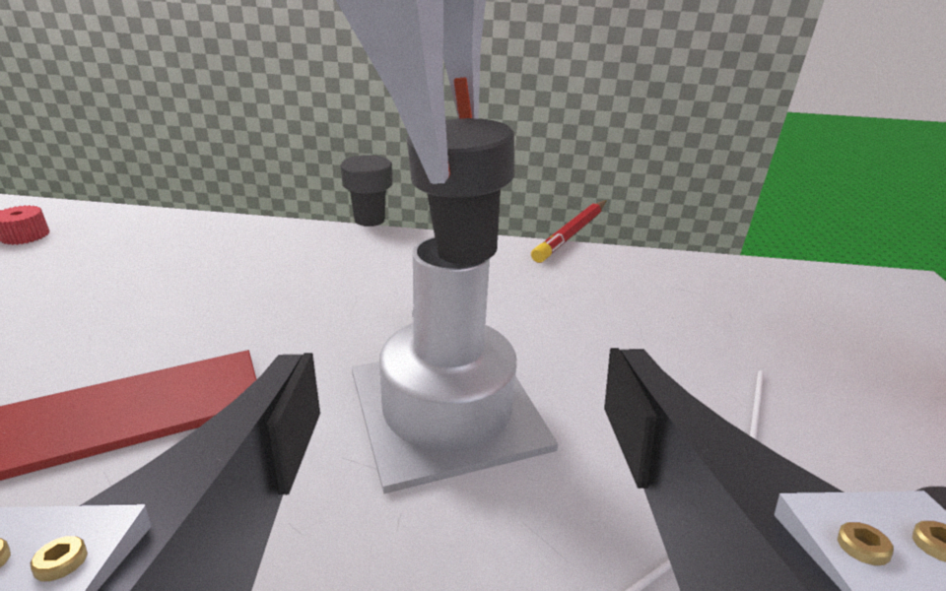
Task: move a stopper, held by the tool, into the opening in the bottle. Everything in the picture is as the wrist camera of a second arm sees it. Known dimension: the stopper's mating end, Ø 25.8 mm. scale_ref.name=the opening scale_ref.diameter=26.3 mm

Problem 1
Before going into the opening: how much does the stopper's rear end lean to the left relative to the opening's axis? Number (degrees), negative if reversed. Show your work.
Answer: Tip at (467, 249)
30 mm back along its center line: (462, 172)
If it were straight, that would be at (470, 172)
The difference has a component of 7.9 px to the left
At about 2.88 px/mm, that's 7.9 / 2.88 = 2.7 mm
Its rear end leans asin(2.7 / 30) = 5° that way, so its tip points to the right
=> 5
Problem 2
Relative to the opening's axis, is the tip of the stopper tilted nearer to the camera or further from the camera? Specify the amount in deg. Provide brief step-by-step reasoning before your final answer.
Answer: If it were straight, the stopper would be seen about 62° from end-on
It's seen about 62° from end-on
Its rear end leans 62 - 62 = 0°
=> 0 degrees
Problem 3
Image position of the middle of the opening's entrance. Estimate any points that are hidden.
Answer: (451, 251)
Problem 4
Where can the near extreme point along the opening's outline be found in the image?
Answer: (450, 268)
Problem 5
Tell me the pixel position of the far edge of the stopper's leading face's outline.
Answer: (467, 236)
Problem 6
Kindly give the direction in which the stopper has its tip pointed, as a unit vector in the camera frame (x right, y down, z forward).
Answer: [0.05, 0.85, 0.53]
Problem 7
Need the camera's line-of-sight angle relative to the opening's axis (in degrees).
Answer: 62 degrees
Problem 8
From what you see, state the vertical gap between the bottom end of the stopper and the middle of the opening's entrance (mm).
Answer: 1.1 mm
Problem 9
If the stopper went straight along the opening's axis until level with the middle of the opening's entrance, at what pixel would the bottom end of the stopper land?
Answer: (467, 252)
